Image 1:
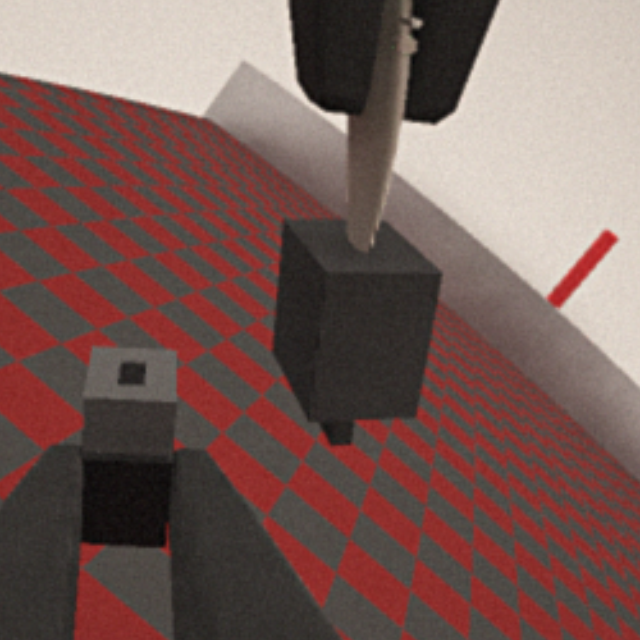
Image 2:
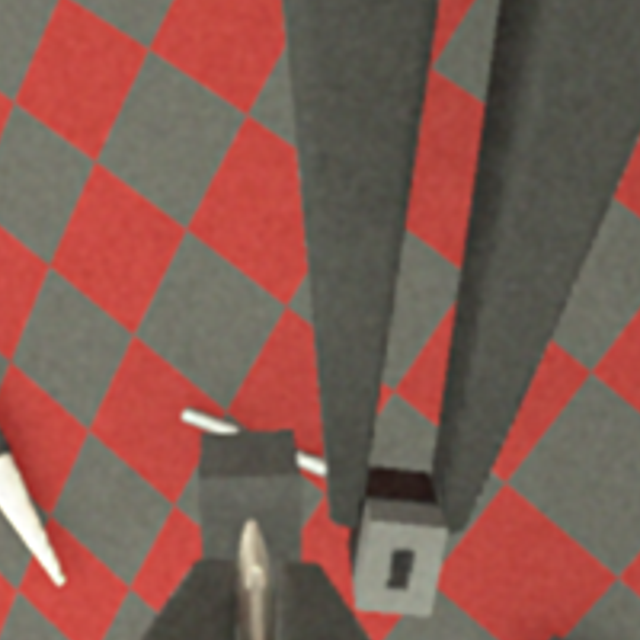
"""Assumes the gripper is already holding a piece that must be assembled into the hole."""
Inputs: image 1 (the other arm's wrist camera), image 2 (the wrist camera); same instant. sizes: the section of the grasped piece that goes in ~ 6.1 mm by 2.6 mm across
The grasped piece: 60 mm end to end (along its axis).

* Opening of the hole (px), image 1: [132, 372]
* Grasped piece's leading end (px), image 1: [333, 432]
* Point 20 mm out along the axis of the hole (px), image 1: [139, 226]
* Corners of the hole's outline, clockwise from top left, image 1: [120, 360], [145, 361], [144, 385], [117, 383]
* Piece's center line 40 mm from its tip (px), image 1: [375, 98]
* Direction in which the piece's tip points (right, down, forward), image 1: [-0.04, 0.82, 0.58]
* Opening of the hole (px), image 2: [401, 570]
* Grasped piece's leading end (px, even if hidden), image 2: [248, 471]
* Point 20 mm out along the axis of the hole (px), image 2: [416, 637]
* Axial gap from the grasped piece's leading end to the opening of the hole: 0.3 mm
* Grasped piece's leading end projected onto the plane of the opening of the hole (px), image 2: [248, 470]
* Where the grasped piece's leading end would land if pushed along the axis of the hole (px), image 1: [333, 434]
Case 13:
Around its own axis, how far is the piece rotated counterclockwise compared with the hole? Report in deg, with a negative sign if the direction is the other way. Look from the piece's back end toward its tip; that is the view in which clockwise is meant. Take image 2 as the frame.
8
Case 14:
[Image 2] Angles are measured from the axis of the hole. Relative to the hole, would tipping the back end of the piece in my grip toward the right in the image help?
No
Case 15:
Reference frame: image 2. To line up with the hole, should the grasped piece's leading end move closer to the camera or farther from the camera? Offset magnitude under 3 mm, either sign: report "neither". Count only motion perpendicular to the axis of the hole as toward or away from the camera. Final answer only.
Farther
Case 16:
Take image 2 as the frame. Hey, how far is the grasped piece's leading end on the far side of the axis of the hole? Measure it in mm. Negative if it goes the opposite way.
-18.7
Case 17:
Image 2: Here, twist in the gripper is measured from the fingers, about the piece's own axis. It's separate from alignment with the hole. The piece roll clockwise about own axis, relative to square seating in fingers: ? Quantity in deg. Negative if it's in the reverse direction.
-4
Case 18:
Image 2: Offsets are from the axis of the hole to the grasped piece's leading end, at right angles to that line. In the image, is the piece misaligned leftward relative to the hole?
Yes
